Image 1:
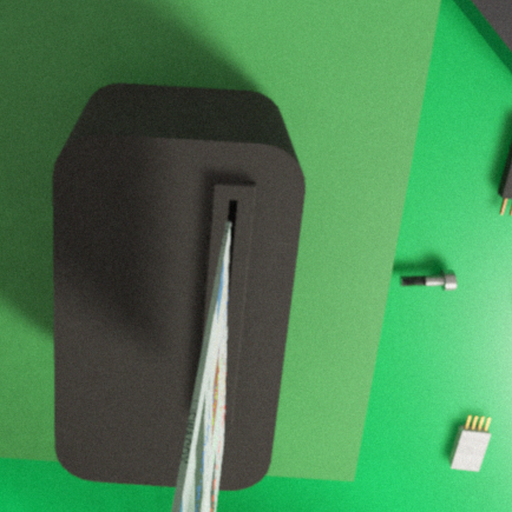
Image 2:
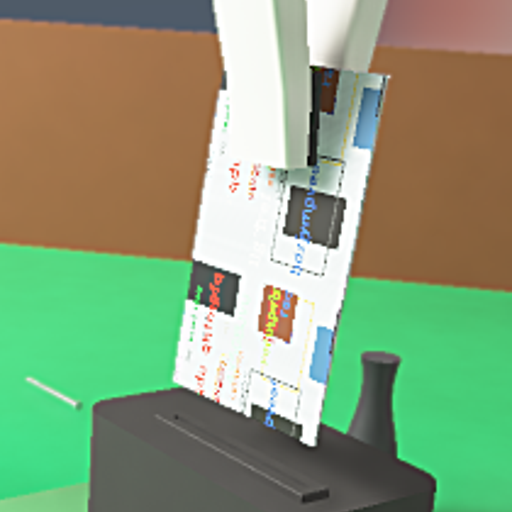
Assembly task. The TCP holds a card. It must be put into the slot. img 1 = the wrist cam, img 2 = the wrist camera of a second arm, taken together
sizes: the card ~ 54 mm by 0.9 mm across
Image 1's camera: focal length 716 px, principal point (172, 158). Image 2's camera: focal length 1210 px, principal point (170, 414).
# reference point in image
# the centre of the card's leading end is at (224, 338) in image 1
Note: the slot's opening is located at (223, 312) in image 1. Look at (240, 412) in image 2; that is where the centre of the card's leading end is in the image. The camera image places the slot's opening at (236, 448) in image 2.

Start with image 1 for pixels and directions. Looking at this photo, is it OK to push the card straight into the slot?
Not yet. Tilt the card's rear end 6.4 deg to the right, pivoting on its leading end. Twist it 2.9 deg clockwise, as seen from its rear end. Then slide it straight in.

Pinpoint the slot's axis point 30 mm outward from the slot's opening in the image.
(228, 402)

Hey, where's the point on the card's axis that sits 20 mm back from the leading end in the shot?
(216, 400)

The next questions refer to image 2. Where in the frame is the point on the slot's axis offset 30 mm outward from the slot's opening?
(245, 336)

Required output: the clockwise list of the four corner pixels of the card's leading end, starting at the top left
(176, 382), (179, 382), (311, 444), (308, 445)

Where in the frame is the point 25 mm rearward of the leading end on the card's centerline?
(257, 316)

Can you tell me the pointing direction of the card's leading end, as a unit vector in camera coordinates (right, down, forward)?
[-0.15, 0.95, 0.27]

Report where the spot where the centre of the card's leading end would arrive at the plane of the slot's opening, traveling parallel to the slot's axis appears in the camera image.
(237, 448)

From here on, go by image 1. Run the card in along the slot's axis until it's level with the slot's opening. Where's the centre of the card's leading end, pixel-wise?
(223, 312)

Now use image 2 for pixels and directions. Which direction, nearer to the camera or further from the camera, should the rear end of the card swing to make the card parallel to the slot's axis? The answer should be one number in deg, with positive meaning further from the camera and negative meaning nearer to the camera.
-3.9

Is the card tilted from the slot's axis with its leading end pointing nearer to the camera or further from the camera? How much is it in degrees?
3.9 deg nearer
